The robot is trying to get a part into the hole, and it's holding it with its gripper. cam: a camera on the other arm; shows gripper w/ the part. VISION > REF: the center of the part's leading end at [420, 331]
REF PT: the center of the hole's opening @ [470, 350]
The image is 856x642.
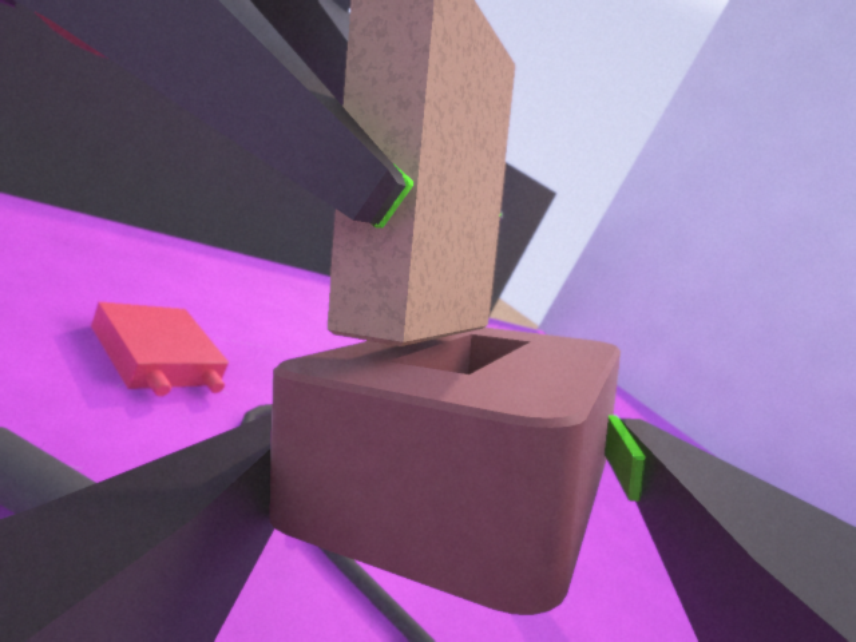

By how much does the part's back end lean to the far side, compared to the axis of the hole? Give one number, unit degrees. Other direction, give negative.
1
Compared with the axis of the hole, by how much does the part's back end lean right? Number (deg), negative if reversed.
2
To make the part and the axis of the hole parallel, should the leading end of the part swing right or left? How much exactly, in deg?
Right, 2°
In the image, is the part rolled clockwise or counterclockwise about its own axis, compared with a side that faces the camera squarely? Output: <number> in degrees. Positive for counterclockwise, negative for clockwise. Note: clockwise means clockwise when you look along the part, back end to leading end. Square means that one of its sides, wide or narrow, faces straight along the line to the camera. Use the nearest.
-25
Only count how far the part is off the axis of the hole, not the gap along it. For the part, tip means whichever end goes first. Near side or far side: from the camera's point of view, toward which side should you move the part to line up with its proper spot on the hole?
Far side
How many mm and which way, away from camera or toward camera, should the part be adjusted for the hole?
4.9 mm away from the camera.
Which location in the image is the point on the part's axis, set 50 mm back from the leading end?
[444, 71]
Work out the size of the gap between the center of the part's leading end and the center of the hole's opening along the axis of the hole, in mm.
3.9 mm
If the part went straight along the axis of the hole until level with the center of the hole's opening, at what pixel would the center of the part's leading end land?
[418, 350]
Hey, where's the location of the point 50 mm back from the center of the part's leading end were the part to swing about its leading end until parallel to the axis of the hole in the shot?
[436, 68]
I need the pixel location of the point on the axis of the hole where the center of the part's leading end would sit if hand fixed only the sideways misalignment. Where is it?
[472, 331]
